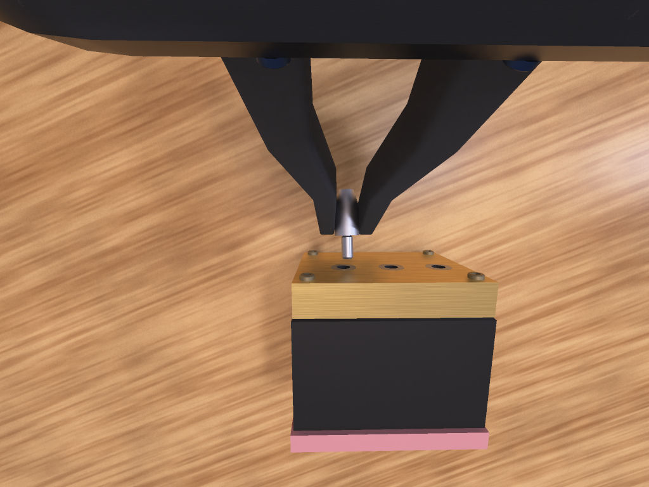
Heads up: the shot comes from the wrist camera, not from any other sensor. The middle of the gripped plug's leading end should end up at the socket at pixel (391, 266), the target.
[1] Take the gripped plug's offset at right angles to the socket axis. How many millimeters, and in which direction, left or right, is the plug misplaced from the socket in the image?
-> 20.3 mm, left
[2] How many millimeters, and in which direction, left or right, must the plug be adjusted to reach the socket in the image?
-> 20.3 mm, right
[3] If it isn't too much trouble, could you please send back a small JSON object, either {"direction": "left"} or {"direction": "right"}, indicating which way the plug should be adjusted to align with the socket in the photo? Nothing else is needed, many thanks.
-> {"direction": "right"}
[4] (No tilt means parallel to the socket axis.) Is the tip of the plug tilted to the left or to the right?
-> The tip is tilted to the right.
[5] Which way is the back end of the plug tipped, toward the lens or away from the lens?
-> Away from the lens
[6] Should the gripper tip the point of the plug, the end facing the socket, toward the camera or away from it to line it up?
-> Away from it
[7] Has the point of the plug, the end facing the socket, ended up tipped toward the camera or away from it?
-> Toward the camera
